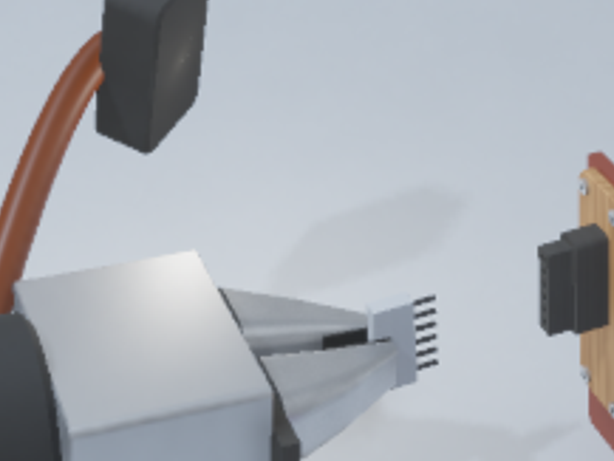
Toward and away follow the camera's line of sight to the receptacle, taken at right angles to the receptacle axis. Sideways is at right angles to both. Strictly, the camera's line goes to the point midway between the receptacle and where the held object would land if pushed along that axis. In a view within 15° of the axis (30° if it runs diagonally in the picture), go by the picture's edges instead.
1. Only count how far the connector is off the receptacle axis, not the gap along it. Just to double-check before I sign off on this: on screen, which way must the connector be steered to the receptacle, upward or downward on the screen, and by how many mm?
Upward, 2.0 mm
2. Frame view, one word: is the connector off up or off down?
down
